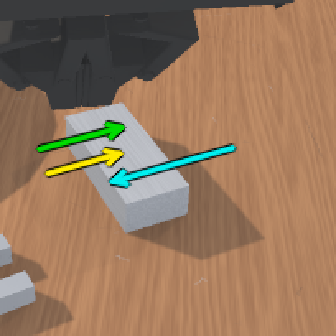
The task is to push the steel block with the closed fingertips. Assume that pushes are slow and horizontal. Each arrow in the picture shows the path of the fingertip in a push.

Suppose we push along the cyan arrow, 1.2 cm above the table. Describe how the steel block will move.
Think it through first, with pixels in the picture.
The push goes from [232, 147] to [112, 181].
In the picture, it goes mostly left.
The center of mass is at [123, 163]. Projected to the push's height, it's at [123, 157].
The push's line passes below the center of mass.
Pushing left, below the center of mass, turns it clockwise.
Answer: It slides, and turns clockwise by about 60° (seen from above).
